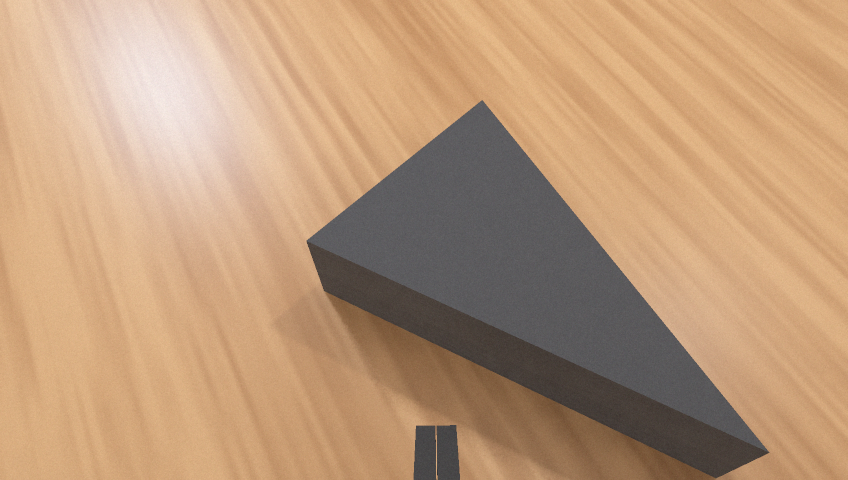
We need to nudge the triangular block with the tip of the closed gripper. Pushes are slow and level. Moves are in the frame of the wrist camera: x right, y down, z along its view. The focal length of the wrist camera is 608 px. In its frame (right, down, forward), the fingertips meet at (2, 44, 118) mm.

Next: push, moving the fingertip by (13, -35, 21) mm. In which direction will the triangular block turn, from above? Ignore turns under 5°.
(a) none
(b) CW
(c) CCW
a
